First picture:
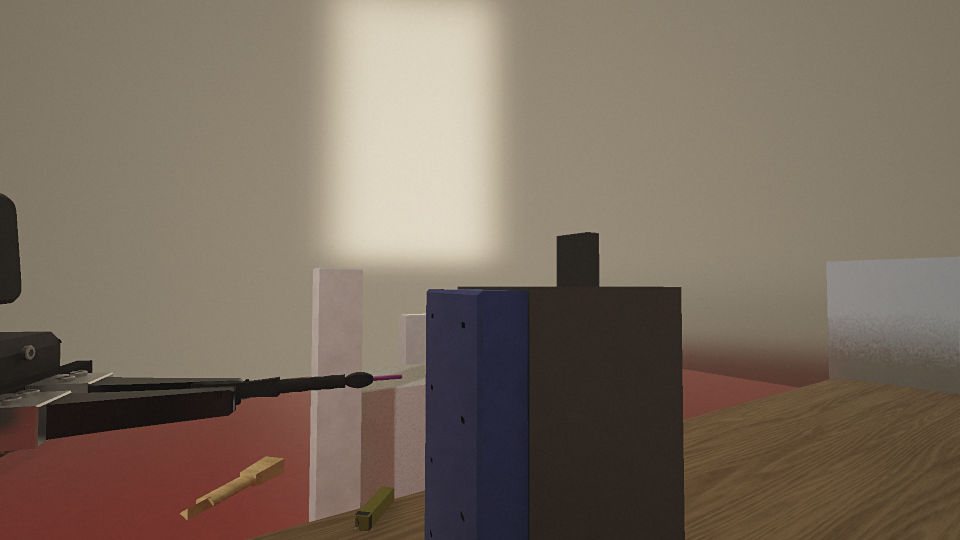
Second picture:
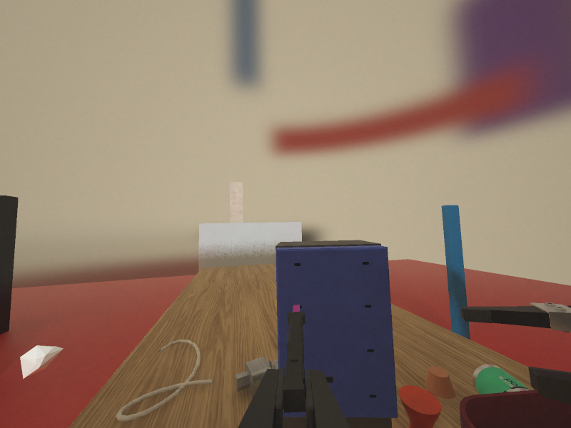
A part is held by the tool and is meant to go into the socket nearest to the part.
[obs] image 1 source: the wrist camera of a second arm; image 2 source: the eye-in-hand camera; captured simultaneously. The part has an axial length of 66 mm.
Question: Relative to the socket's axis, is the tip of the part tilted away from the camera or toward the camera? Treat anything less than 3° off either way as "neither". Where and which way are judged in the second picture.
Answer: neither
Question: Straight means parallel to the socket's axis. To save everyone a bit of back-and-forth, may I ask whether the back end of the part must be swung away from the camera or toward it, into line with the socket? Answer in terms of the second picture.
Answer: Toward
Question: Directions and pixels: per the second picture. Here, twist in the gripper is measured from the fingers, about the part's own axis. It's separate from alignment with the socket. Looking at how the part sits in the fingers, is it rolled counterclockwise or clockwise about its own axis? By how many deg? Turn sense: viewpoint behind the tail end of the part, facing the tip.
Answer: Unclear from this view: probably between 28° clockwise and 10° counterclockwise. I'd look again from closer, or from another side.
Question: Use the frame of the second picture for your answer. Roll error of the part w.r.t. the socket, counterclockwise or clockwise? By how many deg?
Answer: Unclear from this view: probably between 27° clockwise and 12° counterclockwise. I'd look again from closer, or from another side.
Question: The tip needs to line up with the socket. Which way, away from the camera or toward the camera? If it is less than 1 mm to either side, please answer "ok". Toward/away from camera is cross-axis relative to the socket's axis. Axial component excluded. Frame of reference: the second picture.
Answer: away
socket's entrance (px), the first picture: [432, 387]
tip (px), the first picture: [401, 376]
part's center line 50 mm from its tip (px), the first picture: [256, 388]
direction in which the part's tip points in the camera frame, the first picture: [0.96, -0.02, 0.28]
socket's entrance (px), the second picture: [298, 307]
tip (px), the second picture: [296, 306]
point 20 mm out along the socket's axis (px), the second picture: [299, 320]
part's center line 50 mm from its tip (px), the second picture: [295, 363]
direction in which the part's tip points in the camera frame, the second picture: [0.06, 0.04, 1.00]
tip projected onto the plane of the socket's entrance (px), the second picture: [296, 299]
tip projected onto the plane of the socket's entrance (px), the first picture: [431, 374]
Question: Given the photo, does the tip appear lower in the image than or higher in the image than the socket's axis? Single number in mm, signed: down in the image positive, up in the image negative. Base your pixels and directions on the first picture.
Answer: -5
